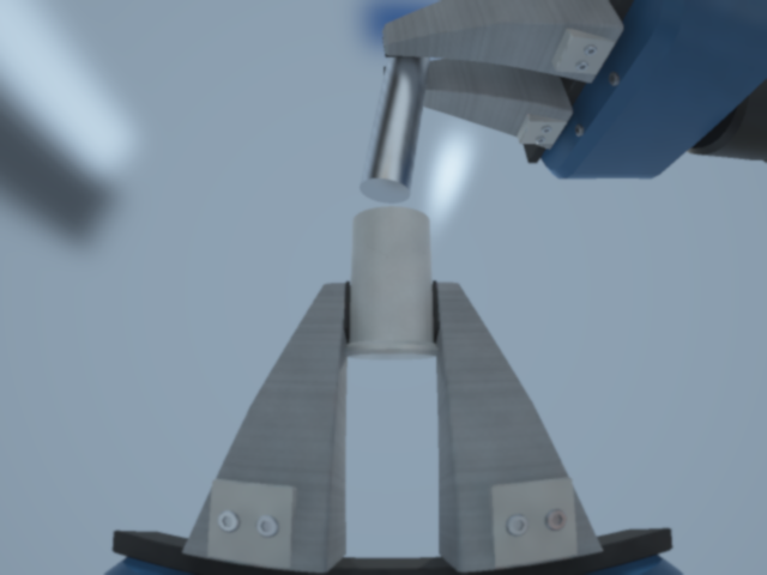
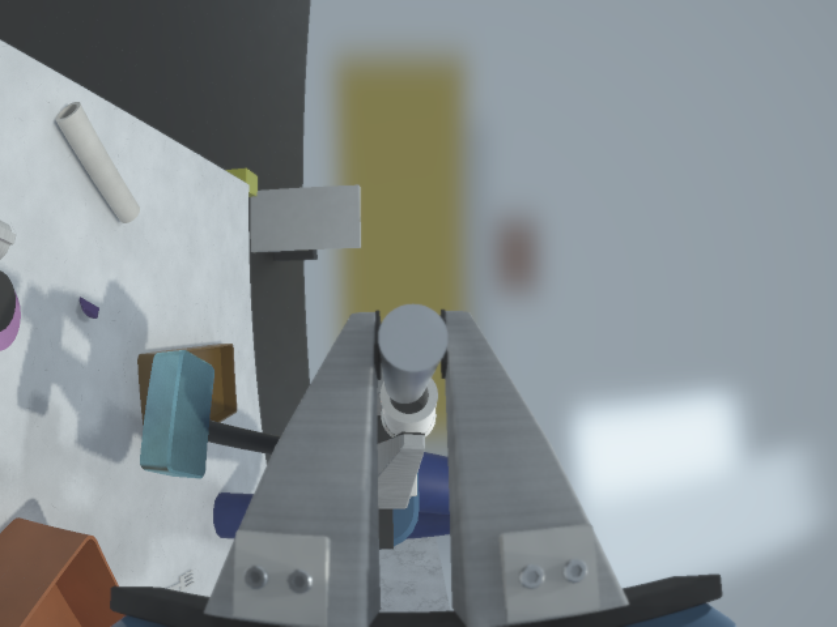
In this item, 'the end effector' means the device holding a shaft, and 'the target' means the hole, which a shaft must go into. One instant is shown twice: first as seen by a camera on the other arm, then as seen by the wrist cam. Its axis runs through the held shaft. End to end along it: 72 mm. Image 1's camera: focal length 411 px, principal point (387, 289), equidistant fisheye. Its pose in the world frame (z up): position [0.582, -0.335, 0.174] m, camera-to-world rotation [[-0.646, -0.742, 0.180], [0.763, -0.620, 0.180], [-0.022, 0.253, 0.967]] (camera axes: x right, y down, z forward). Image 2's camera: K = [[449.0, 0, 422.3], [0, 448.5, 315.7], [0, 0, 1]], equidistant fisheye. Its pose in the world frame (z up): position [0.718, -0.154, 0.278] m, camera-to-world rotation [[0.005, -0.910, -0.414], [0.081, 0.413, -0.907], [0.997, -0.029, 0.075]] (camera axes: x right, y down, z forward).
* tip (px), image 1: (384, 191)
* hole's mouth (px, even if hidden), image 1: (391, 222)
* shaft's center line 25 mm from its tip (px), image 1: (396, 126)
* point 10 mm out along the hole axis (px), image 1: (391, 192)
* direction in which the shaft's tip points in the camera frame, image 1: [-0.15, 0.96, -0.25]
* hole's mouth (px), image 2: (409, 394)
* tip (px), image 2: (405, 383)
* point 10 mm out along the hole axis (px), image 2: (409, 387)
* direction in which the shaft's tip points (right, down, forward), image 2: [-0.06, 0.29, 0.96]
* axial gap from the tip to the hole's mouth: 0.0096 m
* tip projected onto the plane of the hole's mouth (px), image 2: (405, 390)
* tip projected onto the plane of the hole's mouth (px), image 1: (384, 220)
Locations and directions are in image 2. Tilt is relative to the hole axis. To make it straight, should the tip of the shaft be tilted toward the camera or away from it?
The tip should be tilted 8.7° toward the camera.
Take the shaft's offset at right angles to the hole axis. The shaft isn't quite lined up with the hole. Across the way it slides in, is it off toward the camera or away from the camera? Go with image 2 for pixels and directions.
away
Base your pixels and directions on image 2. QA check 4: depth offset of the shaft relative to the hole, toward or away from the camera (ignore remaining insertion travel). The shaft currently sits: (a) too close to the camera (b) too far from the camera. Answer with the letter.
b
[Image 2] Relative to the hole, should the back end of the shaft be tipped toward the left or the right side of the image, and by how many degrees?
Toward the left side, 1.6 degrees
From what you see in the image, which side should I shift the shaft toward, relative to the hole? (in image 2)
The right
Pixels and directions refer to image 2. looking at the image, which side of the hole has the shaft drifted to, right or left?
left
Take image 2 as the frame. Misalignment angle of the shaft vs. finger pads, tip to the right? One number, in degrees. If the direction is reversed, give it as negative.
-2.4
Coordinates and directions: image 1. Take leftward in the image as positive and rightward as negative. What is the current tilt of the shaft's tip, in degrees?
8.7°
